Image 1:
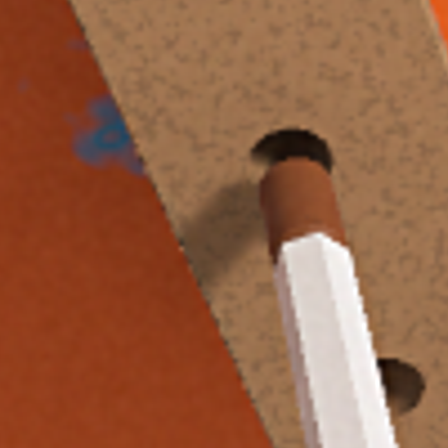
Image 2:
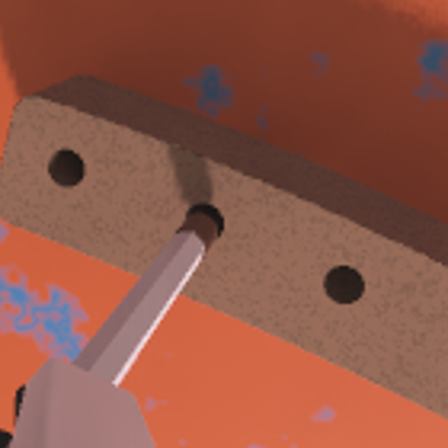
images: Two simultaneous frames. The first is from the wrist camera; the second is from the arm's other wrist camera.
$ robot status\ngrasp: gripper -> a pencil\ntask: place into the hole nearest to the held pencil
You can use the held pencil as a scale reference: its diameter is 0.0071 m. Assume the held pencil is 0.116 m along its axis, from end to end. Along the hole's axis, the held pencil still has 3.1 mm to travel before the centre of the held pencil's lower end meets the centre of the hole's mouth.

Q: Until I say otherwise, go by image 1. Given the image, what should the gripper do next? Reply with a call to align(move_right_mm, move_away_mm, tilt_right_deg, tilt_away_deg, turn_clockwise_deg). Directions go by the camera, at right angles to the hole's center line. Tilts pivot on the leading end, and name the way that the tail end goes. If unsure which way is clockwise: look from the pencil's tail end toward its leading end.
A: align(-0.1, 0.2, 0, 0, 0)

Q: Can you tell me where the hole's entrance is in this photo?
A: (289, 163)

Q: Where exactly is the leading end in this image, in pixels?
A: (293, 181)

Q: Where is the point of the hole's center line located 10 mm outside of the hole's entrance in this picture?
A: (303, 231)

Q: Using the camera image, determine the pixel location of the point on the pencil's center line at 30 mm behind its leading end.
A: (343, 411)

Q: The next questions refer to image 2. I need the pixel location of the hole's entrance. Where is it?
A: (204, 222)

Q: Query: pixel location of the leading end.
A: (201, 228)

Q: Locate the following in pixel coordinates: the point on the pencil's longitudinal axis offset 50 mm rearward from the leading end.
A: (124, 334)

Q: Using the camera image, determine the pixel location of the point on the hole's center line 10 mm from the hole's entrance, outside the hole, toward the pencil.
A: (192, 238)

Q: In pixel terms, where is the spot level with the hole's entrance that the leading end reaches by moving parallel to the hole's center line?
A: (204, 223)

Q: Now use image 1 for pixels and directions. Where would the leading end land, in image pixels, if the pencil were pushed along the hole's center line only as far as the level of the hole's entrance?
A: (289, 161)

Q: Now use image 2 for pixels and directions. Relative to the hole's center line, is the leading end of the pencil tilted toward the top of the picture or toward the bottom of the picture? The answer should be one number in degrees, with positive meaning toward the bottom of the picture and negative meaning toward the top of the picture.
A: 0
